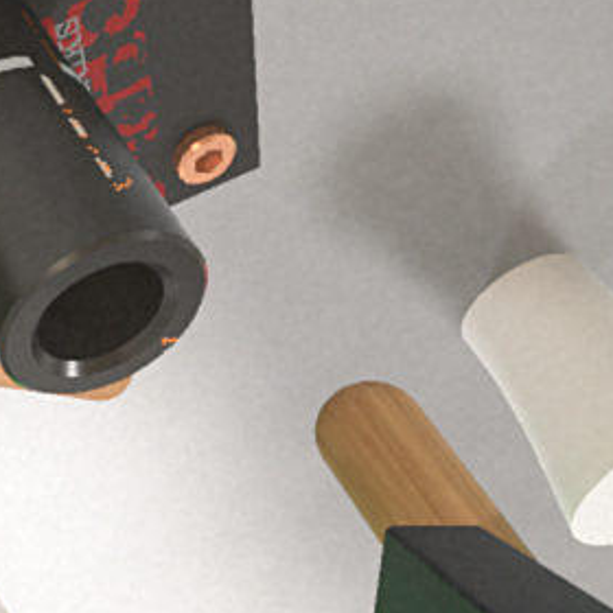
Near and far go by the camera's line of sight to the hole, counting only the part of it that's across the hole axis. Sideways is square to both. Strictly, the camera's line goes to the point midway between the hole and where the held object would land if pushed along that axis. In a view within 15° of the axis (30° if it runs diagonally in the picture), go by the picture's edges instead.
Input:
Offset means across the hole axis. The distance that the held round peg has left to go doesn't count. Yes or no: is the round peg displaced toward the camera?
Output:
No
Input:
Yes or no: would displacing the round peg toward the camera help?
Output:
Yes
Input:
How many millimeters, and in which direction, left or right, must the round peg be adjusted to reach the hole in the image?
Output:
10.5 mm, left
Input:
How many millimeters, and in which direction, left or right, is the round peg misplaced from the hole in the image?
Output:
10.5 mm, right
